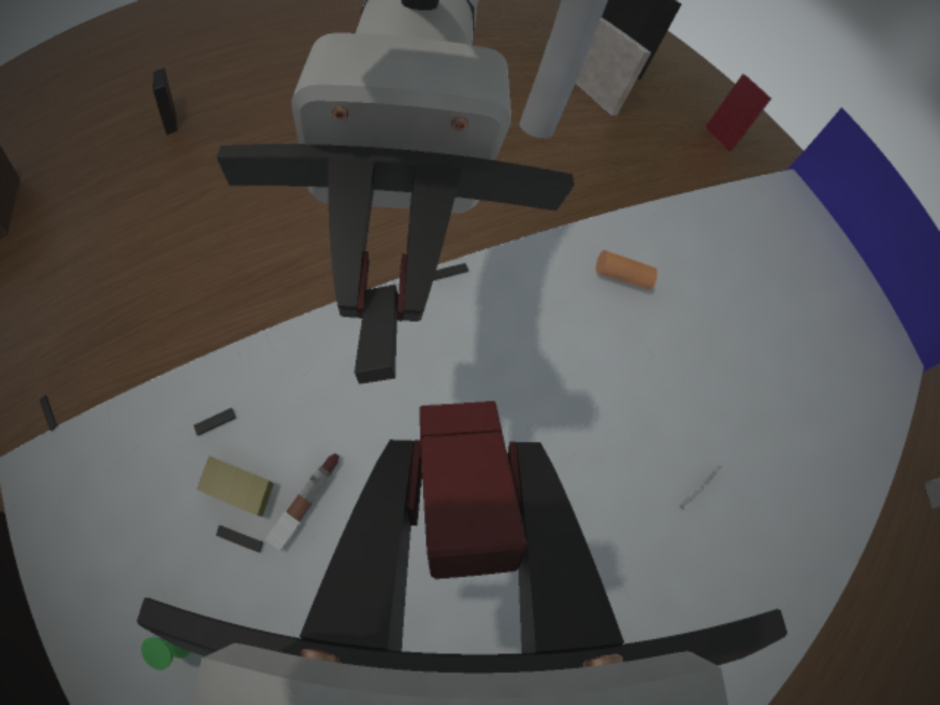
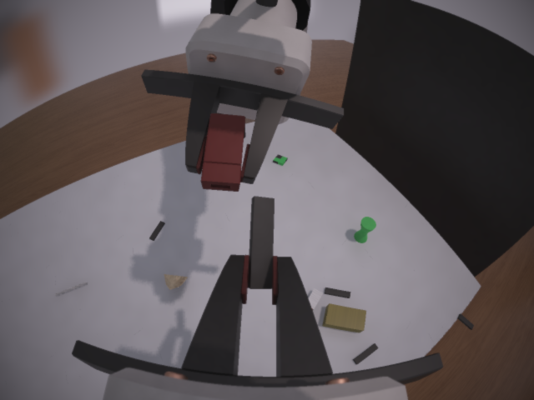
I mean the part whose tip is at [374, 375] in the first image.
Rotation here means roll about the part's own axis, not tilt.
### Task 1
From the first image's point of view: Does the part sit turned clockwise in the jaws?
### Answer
No
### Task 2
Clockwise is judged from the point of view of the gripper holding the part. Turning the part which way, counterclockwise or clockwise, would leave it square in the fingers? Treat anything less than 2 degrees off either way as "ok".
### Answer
Counterclockwise
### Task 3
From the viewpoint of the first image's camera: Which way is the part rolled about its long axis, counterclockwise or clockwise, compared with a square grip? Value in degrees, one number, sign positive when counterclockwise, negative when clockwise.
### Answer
16
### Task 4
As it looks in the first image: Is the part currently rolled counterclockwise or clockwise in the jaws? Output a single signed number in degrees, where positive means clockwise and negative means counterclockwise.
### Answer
-16
